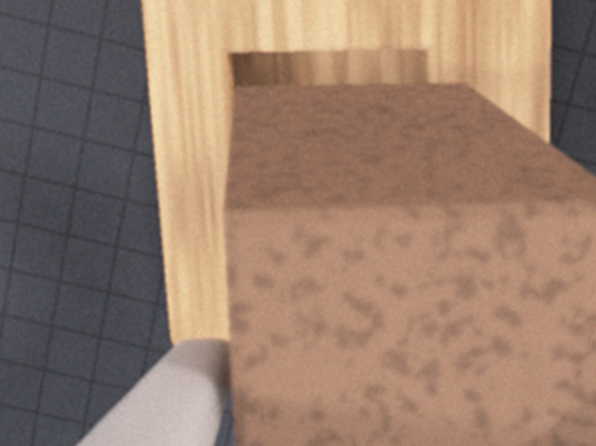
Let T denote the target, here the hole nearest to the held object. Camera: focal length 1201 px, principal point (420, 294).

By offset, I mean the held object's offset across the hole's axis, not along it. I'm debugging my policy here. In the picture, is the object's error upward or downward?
Upward
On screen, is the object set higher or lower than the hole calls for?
higher
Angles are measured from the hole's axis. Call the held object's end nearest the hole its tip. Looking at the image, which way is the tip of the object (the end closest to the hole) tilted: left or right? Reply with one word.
left
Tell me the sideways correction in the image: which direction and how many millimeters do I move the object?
Left, 7.3 mm
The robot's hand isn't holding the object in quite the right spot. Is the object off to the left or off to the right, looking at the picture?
It's off to the right.
